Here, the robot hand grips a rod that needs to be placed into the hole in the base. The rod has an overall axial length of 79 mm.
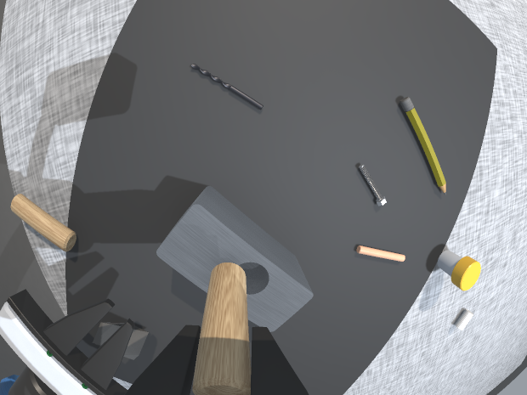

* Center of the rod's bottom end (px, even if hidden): (228, 275)
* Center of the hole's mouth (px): (250, 279)
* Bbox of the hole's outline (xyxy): [230, 262, 269, 294]
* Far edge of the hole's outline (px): (249, 294)
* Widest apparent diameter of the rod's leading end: 28 px
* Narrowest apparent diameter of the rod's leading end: 23 px
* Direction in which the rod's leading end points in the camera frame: [-0.09, -0.26, 0.96]
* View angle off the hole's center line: 31.2°
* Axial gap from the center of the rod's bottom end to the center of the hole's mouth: 1.8 mm

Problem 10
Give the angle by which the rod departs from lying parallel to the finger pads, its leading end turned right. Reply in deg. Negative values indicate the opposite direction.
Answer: -4.0

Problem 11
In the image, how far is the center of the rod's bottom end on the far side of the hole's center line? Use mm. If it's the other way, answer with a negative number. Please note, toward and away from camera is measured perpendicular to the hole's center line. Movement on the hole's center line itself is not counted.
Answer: -3.2

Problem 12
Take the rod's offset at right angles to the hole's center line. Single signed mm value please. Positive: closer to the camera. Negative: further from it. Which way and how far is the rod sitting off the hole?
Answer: 3.2

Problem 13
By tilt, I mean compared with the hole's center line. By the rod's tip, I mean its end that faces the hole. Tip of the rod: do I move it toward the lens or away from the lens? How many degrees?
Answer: Away from the lens, 2.2°

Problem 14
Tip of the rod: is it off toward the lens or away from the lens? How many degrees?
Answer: Toward the lens, 2.2°
